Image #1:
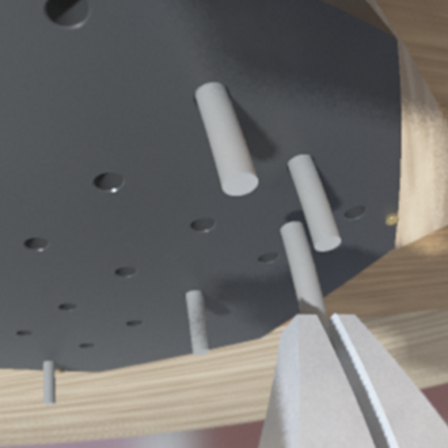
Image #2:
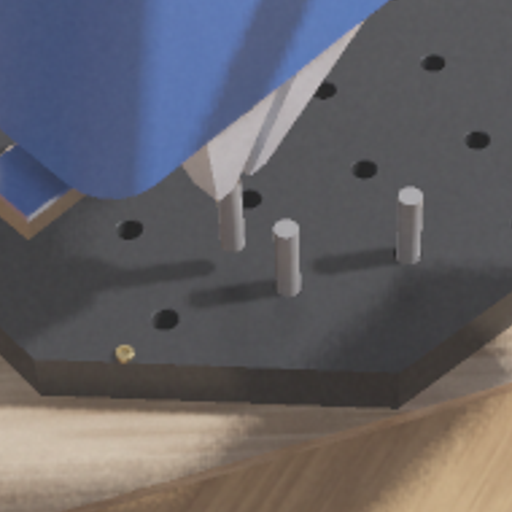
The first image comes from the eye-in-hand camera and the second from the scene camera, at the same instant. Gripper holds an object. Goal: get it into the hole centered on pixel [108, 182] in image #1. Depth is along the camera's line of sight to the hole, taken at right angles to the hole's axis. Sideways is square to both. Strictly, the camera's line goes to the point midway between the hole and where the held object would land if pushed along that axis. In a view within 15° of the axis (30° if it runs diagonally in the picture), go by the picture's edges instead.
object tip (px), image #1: (291, 228)
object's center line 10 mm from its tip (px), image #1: (303, 269)
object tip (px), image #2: (232, 243)
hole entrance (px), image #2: (364, 168)
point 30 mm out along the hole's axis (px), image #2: (365, 70)
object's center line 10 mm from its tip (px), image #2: (230, 211)
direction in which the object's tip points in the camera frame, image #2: [0.01, 0.60, 0.80]
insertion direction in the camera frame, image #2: [0.01, 0.60, 0.80]
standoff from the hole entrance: 6.4 mm
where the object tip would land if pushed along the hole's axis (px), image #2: (234, 263)
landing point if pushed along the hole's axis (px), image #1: (284, 203)
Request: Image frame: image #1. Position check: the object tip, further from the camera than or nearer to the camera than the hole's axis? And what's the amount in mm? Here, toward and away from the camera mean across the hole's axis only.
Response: 20.6 mm further
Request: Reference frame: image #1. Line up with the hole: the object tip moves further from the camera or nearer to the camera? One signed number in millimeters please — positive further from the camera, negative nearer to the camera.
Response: -20.6
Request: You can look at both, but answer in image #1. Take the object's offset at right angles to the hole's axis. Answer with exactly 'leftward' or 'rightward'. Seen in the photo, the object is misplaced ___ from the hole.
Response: rightward
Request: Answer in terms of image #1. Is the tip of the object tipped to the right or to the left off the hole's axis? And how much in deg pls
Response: 0°
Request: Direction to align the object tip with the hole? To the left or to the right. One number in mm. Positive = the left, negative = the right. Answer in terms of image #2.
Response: -29.7
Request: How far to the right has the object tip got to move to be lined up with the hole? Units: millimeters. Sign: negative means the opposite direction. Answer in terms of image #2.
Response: 29.7
